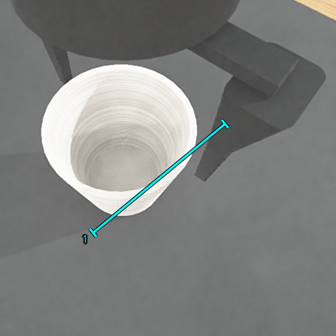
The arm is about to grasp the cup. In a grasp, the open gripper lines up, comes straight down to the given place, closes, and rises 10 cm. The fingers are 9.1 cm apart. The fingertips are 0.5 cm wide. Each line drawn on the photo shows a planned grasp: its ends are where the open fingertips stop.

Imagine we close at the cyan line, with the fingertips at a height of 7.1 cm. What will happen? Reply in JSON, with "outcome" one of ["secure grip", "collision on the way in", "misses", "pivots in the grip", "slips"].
{"outcome": "slips"}
